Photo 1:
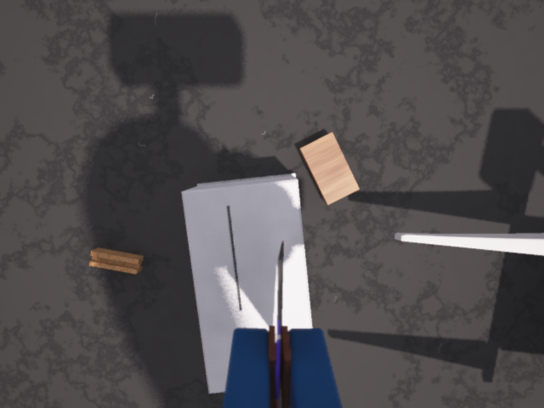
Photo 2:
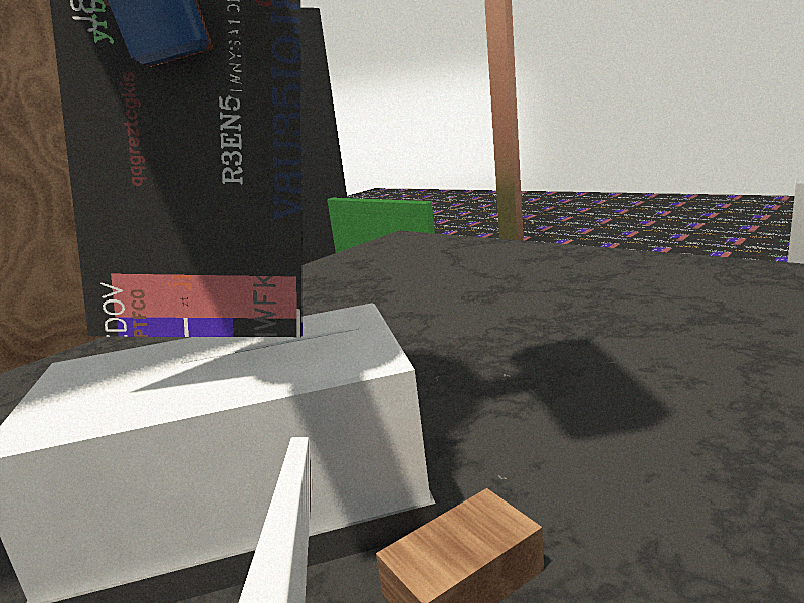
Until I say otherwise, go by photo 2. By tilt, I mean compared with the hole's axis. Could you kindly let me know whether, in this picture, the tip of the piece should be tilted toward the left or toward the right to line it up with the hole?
The tip should be tilted toward the right.

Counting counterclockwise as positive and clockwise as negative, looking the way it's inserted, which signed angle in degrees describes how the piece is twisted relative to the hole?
-7°

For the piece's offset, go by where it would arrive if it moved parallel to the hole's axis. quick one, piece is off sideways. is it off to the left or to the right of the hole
to the left

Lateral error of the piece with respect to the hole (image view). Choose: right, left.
Left

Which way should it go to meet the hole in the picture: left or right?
Right

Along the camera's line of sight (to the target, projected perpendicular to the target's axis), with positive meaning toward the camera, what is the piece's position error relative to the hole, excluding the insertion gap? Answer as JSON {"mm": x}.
{"mm": 20.1}
